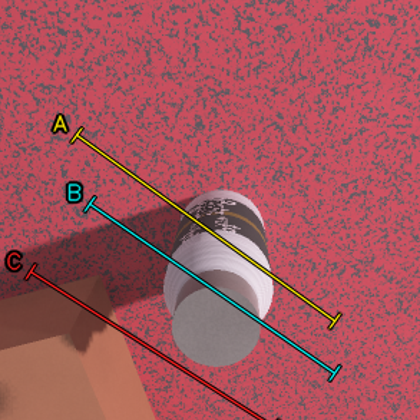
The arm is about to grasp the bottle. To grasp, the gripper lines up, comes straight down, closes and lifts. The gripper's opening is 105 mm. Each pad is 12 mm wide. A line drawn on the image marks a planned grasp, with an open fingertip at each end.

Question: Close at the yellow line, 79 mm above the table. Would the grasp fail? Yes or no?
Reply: Yes
